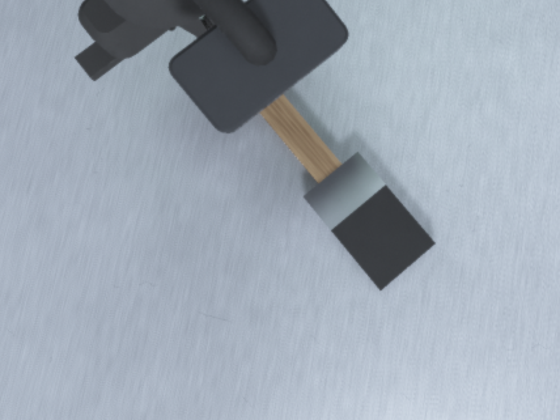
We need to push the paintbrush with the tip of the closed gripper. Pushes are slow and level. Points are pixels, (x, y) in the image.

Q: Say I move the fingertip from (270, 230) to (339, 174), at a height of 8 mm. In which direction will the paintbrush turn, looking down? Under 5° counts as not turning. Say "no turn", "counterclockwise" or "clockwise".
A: no turn
